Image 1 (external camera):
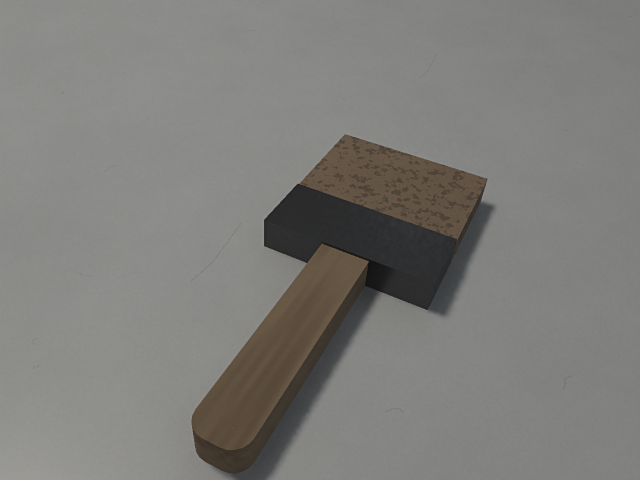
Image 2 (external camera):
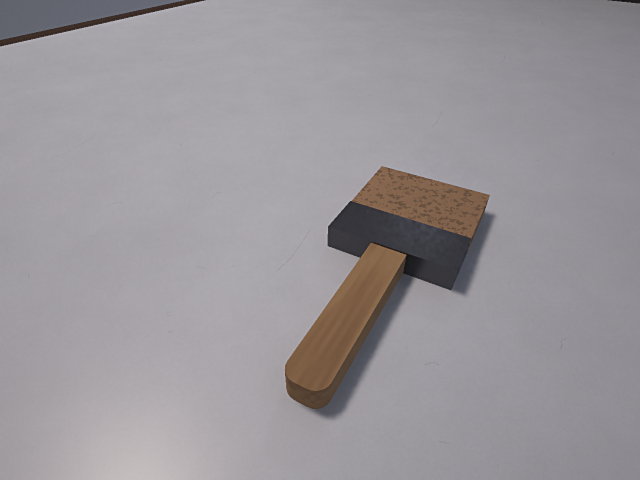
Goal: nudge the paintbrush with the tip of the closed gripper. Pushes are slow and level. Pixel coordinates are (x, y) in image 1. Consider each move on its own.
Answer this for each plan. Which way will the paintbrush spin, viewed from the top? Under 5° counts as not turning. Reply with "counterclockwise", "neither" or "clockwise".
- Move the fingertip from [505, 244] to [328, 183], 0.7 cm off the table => counterclockwise
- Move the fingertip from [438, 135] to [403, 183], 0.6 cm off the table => neither
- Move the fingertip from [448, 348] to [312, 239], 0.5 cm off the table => clockwise
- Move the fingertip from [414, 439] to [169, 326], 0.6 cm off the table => clockwise
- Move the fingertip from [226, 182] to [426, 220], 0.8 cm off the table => clockwise
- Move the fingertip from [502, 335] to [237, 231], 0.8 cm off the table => clockwise
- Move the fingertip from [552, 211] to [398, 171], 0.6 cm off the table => counterclockwise
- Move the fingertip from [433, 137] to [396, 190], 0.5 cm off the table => neither
